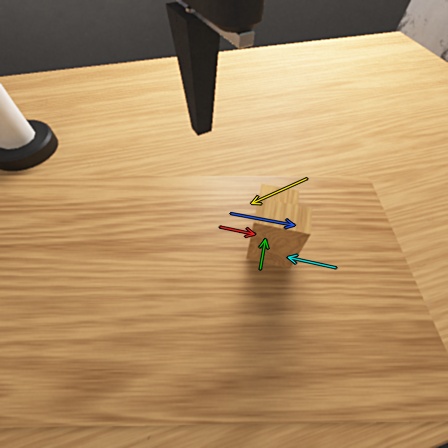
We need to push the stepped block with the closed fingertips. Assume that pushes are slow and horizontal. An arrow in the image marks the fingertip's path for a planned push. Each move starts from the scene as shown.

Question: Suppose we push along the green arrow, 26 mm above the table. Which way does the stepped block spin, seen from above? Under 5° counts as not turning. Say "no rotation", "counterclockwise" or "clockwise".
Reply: clockwise

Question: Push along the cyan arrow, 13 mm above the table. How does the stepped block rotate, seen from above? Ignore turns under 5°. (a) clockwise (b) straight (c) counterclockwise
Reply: a

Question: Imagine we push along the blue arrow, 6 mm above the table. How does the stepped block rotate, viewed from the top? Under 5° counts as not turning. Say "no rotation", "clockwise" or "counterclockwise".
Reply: clockwise
